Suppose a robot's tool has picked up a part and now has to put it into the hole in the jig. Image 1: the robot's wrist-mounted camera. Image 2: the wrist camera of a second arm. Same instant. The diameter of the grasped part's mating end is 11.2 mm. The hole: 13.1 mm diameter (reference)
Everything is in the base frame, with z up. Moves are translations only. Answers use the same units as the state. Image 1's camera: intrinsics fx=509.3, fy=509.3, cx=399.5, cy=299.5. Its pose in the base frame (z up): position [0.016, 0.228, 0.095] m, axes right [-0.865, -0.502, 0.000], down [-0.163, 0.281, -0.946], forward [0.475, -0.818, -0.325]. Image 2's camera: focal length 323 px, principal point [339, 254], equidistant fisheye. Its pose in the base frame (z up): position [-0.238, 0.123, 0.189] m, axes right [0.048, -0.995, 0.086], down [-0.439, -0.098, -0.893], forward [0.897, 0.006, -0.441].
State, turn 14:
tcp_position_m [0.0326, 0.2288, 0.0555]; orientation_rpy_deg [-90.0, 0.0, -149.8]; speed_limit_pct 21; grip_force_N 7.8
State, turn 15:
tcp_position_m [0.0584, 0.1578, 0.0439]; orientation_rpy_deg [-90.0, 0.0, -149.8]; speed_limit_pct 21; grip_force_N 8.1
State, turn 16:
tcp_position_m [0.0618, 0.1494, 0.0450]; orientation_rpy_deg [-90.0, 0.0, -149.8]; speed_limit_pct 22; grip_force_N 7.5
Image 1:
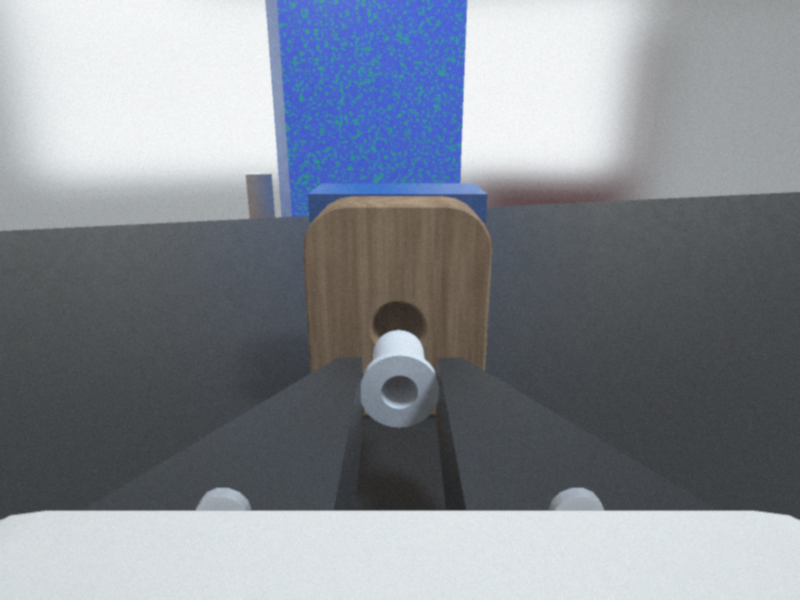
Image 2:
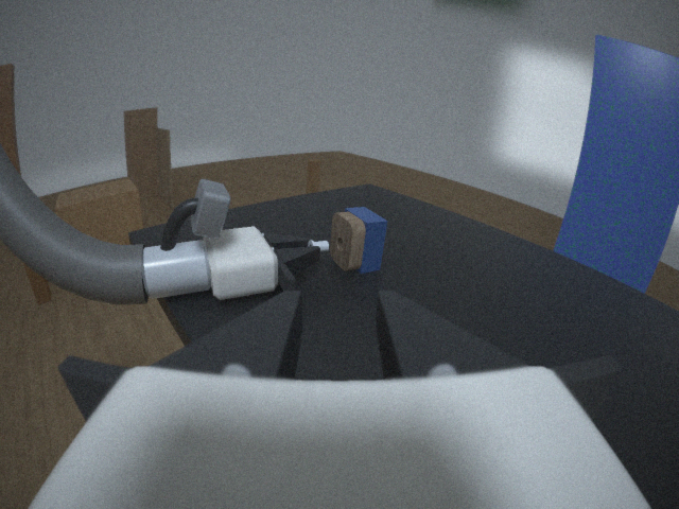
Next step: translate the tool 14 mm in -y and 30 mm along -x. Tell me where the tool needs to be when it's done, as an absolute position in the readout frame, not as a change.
[0.0318, 0.1354, 0.0450]
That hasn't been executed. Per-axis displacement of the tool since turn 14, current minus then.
[0.0292, -0.0794, -0.0105]
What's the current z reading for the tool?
0.0450
